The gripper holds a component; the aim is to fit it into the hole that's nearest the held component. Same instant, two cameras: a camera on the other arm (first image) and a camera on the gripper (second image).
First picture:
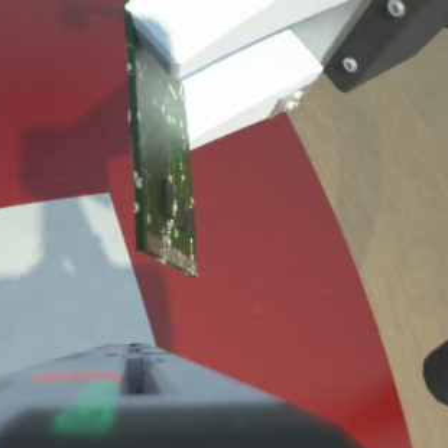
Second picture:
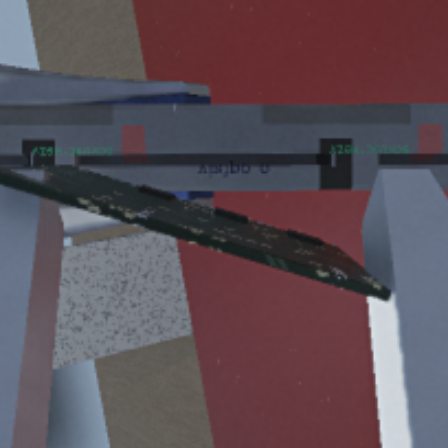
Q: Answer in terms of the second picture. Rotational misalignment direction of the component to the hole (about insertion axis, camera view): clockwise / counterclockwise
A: clockwise

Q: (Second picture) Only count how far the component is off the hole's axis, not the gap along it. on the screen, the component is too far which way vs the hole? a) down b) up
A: a

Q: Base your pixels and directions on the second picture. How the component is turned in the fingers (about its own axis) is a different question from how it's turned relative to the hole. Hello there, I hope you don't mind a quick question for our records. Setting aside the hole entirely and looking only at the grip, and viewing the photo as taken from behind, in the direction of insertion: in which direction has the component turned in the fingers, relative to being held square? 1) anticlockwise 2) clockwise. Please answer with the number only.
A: 2

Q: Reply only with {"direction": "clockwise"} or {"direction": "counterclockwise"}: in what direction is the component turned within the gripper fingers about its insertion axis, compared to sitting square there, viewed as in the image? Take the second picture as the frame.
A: {"direction": "clockwise"}

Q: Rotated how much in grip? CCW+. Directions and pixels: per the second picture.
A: -17°
